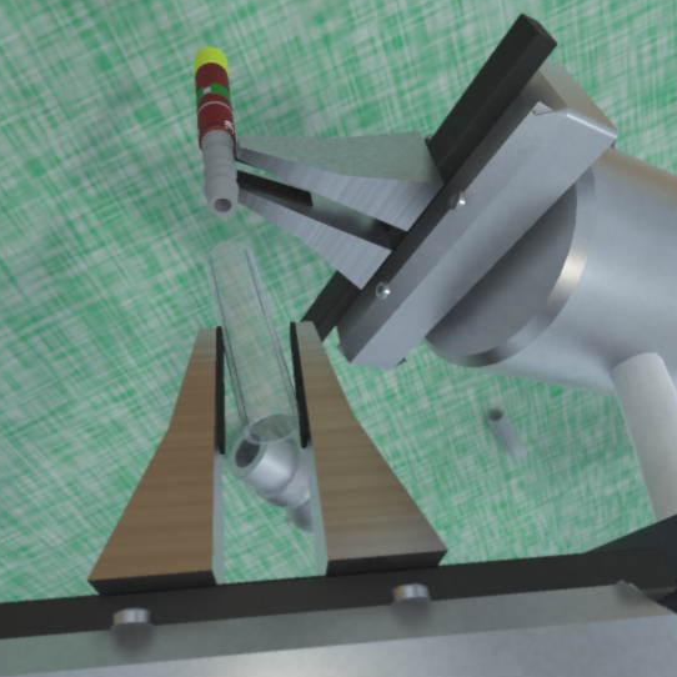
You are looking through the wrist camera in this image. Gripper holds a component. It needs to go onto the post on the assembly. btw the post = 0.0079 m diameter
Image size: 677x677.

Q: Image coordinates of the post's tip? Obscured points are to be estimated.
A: (222, 205)
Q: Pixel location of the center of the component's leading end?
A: (228, 257)
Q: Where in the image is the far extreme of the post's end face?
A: (223, 216)
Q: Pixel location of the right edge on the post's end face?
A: (236, 204)
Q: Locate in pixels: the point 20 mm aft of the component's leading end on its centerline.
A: (246, 325)
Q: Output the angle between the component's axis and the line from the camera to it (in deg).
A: 43 degrees
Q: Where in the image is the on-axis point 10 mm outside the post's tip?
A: (225, 235)
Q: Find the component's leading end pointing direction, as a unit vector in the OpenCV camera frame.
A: [-0.24, -0.72, 0.65]
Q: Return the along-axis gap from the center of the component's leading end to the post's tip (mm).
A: 10 mm
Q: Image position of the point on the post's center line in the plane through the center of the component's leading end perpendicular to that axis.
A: (225, 236)
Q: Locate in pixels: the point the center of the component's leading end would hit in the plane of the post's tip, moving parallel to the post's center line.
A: (225, 226)
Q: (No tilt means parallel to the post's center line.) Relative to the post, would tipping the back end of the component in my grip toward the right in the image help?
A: No
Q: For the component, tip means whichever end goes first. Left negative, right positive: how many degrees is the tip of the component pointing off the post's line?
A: -7°
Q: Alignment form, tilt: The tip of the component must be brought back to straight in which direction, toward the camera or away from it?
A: The tip must be brought back 2° toward the camera.
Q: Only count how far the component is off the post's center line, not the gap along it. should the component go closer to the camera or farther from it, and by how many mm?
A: closer to the camera, 6 mm
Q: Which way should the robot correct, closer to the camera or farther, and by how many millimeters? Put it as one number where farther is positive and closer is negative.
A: -6 mm
